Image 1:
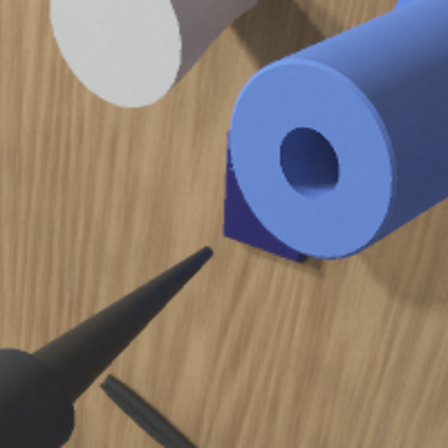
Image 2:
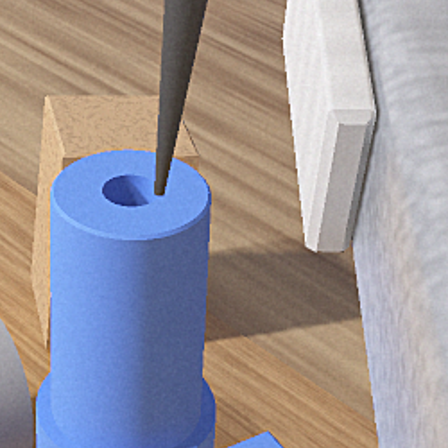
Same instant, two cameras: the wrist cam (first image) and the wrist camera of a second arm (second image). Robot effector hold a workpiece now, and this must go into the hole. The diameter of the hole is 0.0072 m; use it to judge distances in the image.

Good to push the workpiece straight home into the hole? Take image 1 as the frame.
Not yet. Swing the workpiece's rear end 6 degrees up in the image and 6 degrees away from the camera, pivoting on its tip. Move the workpiece 2.8 mm up in the image and 11.4 mm towards the camera. Then guide it straight in.
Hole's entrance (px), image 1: (309, 163)
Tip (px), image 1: (208, 251)
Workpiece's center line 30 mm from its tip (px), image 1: (48, 382)
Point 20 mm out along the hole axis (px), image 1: (188, 227)
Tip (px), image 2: (159, 194)
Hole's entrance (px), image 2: (130, 190)
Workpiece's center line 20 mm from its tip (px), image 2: (181, 32)
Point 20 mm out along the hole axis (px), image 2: (134, 47)
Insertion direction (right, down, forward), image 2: [0.00, 0.91, 0.41]
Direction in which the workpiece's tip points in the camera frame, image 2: [-0.11, 0.95, 0.31]
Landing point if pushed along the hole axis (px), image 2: (157, 244)
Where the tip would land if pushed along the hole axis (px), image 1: (247, 229)
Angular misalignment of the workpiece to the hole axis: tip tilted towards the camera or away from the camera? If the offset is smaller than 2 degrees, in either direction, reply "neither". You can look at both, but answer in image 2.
Towards
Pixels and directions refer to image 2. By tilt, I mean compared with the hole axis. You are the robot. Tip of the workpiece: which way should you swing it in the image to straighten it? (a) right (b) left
a
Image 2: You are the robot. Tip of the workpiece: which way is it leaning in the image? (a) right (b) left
b
